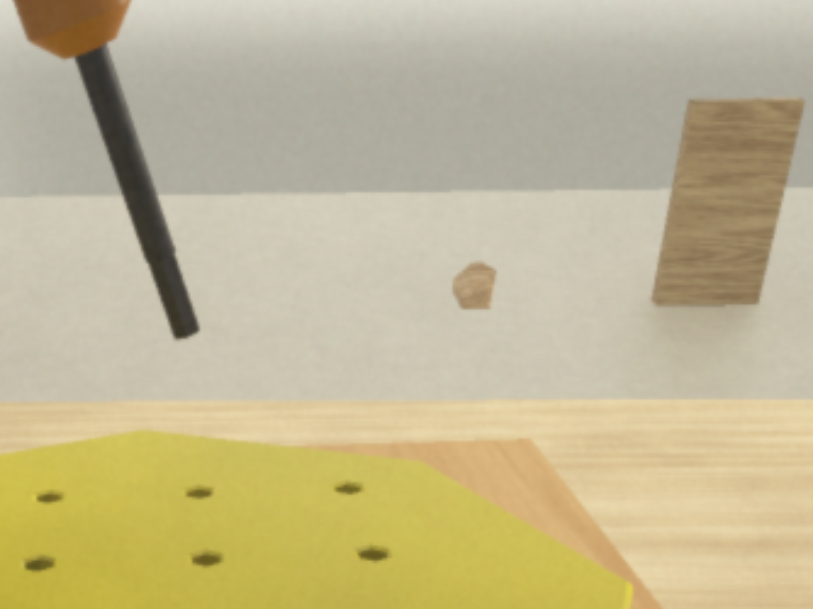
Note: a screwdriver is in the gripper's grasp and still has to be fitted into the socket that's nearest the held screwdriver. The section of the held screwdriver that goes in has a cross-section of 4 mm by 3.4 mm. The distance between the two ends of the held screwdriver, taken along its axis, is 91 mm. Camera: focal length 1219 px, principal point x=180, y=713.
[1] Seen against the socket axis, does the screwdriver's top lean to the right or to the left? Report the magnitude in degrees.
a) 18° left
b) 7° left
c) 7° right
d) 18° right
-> a

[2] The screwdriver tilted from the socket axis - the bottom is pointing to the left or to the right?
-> right

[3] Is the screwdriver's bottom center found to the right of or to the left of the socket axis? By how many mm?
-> left, 2.1 mm

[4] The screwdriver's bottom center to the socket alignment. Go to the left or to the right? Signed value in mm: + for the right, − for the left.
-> 2.1

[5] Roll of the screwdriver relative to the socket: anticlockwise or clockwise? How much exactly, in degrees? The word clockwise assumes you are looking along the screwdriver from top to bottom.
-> Unclear from this view: somewhere between 27° clockwise and 10° anticlockwise. I'd look again from closer, or from another side.
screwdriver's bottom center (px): x=187, y=334
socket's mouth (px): x=205, y=557
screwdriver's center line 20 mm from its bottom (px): x=132, y=173
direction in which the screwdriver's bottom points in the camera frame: [0.33, 0.78, 0.53]
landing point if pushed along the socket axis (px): x=190, y=555
